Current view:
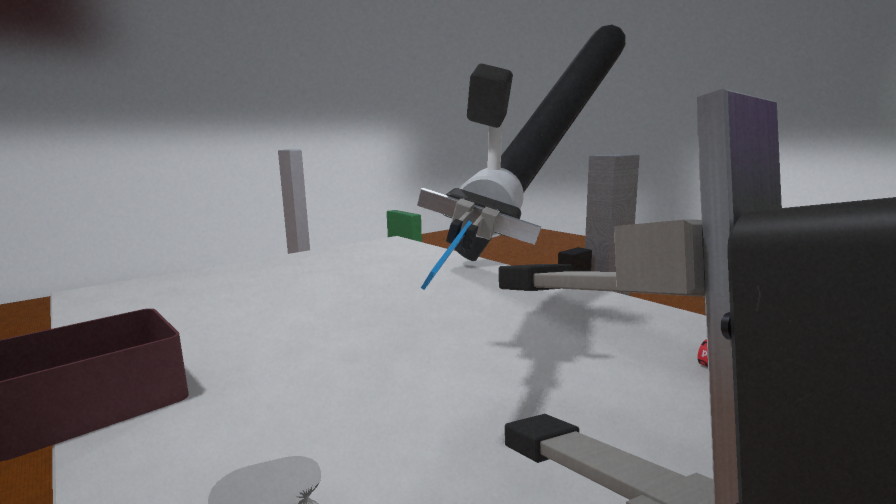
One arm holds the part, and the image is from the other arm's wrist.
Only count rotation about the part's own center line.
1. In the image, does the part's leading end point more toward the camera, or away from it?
toward
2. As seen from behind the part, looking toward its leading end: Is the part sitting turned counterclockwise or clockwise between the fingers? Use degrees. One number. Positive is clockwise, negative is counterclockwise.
-16
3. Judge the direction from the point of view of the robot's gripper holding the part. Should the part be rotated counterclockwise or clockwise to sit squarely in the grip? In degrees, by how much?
clockwise, 16 degrees
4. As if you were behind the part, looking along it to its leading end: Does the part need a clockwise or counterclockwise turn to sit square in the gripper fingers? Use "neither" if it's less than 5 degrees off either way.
clockwise
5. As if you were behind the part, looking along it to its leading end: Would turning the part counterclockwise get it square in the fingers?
no
